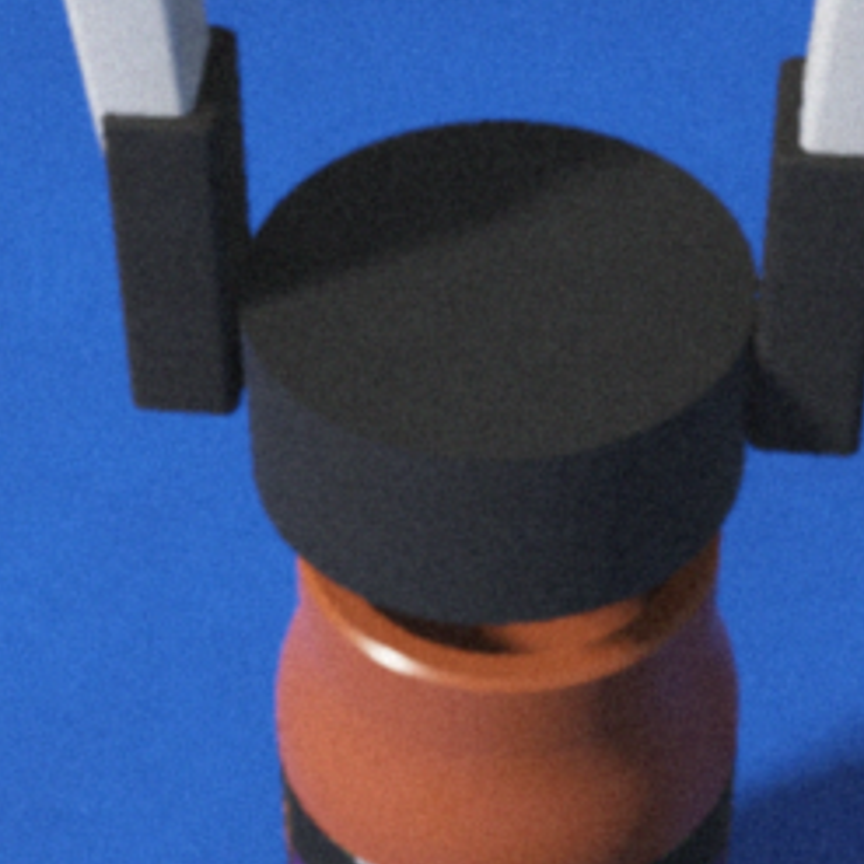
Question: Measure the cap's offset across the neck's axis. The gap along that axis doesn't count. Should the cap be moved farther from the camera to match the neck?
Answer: Yes
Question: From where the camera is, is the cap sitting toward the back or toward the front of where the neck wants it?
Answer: front
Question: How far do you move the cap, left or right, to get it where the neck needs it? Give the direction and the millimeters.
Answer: 1.0 mm right
